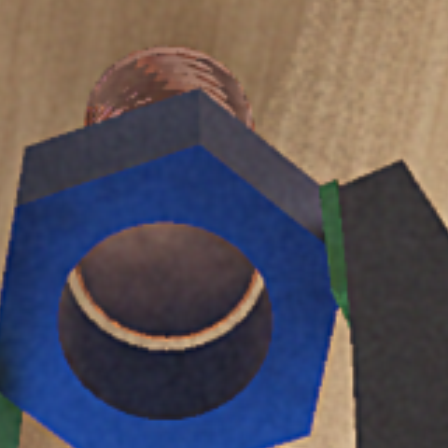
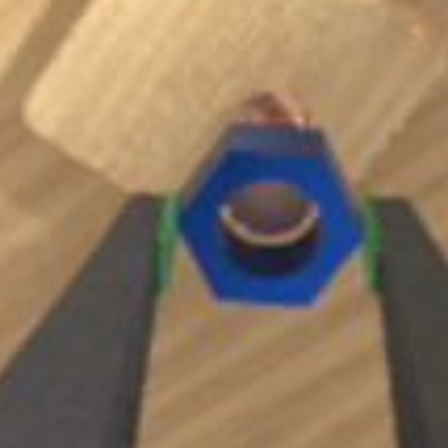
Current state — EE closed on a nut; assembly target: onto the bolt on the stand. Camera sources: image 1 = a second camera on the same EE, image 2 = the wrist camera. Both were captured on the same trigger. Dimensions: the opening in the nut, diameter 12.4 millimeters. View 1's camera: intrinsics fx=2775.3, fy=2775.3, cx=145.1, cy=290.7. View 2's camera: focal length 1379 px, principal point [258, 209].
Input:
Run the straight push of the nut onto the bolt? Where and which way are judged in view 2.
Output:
Yes. It's lined up and straight, so push it straight on.
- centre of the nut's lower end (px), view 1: [166, 256]
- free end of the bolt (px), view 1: [167, 256]
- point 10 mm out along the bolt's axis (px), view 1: [166, 321]
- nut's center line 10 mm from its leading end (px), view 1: [165, 321]
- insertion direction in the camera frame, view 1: [0.01, -0.39, 0.92]
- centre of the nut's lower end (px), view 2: [269, 197]
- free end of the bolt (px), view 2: [269, 196]
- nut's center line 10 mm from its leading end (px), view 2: [269, 230]
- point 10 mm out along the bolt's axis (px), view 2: [269, 228]
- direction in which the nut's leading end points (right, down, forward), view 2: [0.01, -0.39, 0.92]
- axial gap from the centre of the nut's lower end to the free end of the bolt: 0.2 mm
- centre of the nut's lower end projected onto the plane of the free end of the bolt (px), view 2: [269, 197]
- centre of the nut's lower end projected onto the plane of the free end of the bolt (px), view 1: [166, 255]

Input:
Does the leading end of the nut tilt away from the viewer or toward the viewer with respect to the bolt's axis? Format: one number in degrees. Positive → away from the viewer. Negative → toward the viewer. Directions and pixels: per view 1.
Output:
0
